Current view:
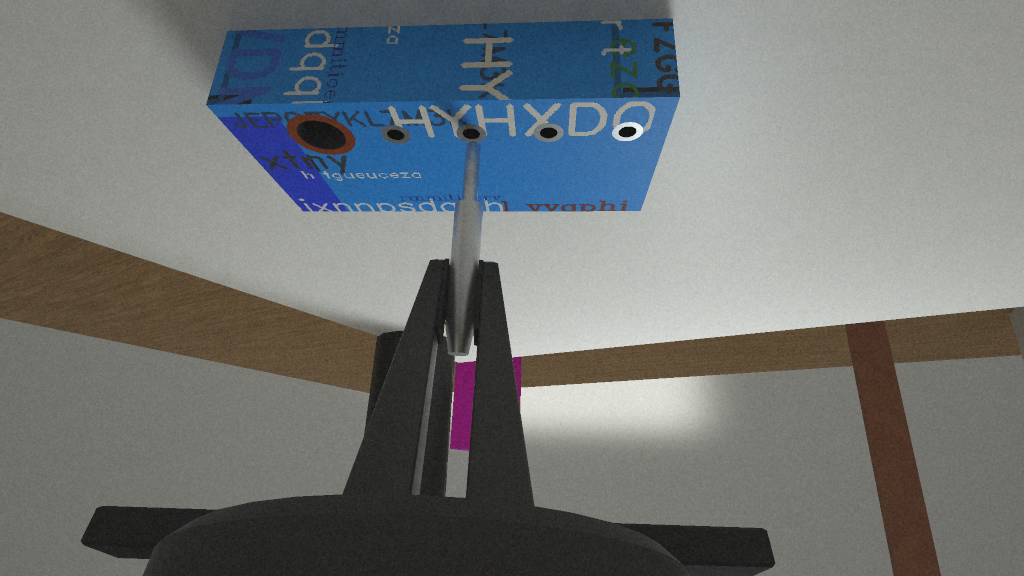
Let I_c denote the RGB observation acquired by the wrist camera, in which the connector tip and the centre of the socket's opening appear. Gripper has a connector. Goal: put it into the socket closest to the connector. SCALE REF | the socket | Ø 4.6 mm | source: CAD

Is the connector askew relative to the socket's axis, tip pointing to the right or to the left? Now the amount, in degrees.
0°

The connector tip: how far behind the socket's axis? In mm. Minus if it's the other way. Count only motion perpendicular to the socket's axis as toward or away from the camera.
0.6

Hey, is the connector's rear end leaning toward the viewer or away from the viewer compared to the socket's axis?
away

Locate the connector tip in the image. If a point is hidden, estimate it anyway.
[473, 144]

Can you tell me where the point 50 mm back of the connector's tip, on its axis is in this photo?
[460, 329]

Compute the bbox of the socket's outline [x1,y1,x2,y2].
[462, 128, 480, 139]

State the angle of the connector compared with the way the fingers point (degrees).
20°

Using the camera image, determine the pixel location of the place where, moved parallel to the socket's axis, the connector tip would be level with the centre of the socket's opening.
[474, 135]
